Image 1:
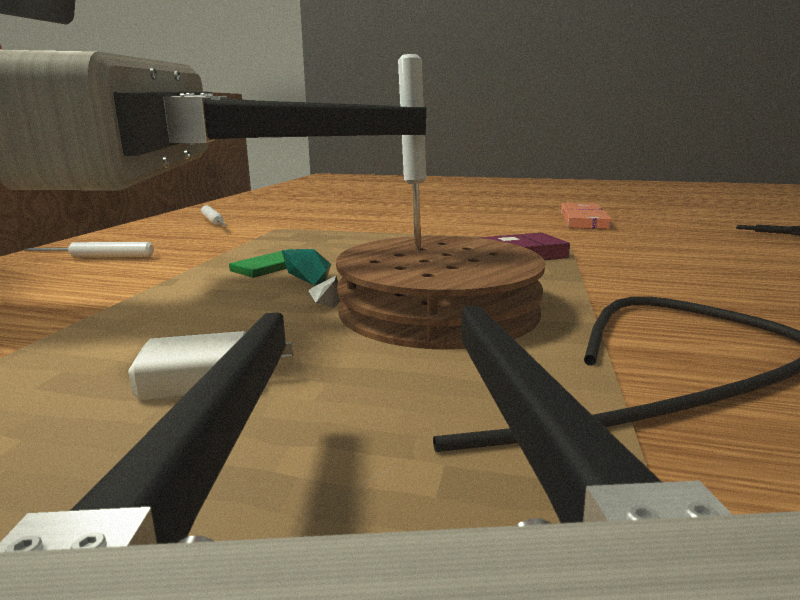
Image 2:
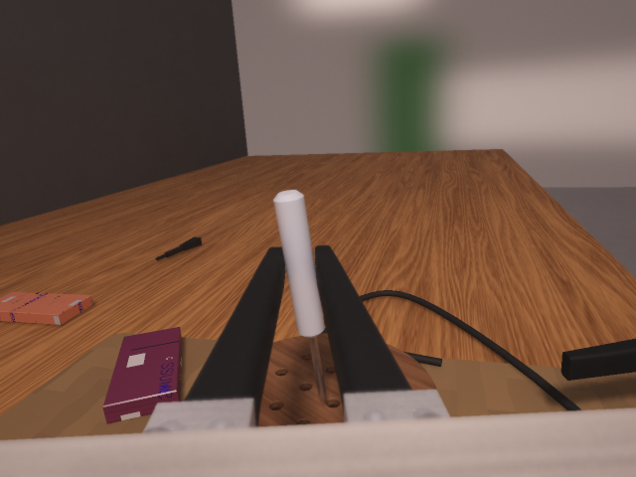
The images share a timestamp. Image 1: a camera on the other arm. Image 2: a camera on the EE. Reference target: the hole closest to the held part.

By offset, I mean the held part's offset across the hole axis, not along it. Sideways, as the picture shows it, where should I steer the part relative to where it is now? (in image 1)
Further right
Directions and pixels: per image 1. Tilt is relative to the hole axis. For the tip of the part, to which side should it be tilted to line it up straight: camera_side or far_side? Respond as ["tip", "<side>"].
["tip", "far_side"]
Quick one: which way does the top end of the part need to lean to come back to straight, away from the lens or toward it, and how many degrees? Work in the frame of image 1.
Toward the lens, 5°
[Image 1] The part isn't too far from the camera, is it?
Yes, it is.
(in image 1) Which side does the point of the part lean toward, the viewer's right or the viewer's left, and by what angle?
The viewer's right, 3°
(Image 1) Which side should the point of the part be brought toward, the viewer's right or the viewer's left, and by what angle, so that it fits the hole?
The viewer's left, 3°
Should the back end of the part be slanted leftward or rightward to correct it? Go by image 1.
It should be slanted rightward.
